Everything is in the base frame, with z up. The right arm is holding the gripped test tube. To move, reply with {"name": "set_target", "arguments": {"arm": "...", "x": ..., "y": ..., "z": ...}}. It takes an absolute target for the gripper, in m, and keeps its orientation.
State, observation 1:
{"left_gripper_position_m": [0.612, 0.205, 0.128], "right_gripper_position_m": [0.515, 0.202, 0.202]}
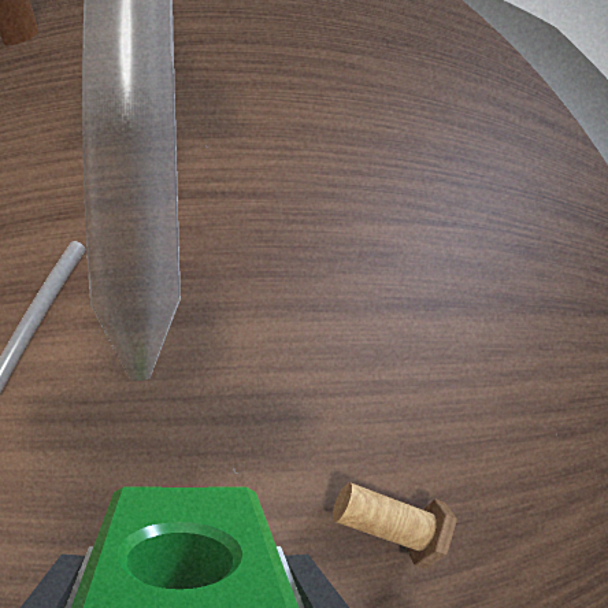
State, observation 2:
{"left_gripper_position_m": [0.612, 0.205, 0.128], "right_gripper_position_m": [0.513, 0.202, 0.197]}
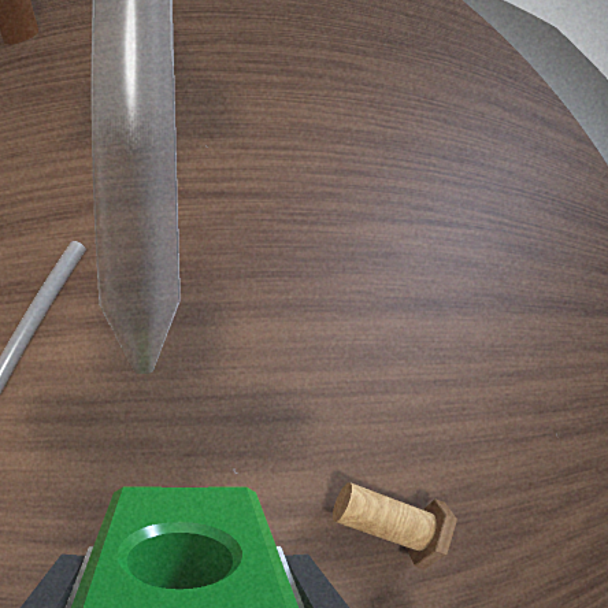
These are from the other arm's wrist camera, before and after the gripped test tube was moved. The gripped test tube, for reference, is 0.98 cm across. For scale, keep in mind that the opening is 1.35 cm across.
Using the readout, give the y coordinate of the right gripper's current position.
0.202 m
